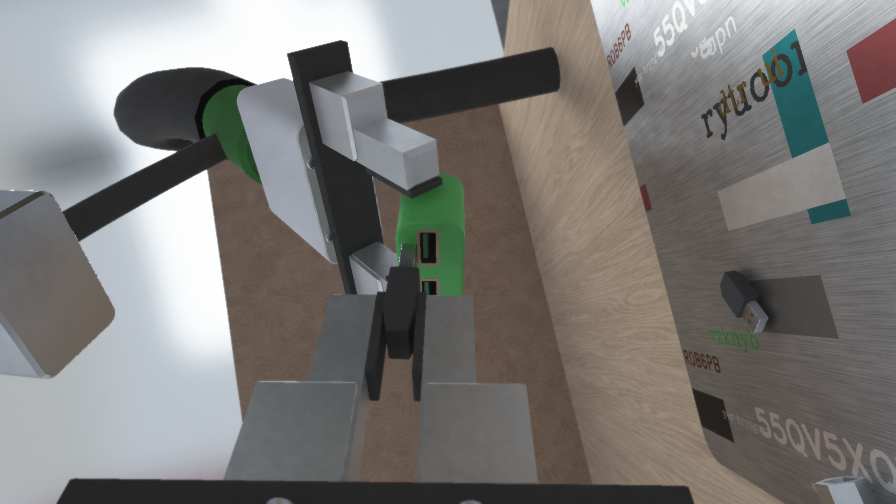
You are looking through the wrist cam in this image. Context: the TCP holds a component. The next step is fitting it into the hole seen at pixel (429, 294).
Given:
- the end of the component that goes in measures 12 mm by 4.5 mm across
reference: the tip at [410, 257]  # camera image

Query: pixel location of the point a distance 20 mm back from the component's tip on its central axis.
[403, 307]
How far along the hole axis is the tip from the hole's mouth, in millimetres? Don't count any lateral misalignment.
1.9 mm
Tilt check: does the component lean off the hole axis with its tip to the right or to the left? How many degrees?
right, 2°
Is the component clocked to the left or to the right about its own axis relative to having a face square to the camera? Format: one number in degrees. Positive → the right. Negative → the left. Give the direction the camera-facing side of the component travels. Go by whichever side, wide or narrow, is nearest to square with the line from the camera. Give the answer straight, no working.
-8
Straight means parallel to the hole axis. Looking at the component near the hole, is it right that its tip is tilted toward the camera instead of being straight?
Yes
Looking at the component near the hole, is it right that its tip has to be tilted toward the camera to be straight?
No
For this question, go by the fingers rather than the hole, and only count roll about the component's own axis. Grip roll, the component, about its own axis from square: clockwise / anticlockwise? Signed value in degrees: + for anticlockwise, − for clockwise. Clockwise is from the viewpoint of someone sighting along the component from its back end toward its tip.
0
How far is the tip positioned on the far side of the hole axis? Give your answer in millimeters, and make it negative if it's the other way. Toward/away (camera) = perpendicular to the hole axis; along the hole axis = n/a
-17.1
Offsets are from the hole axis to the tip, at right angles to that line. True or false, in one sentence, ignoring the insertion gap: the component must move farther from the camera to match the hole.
True, it must move farther from the camera.
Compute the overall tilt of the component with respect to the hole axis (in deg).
3°
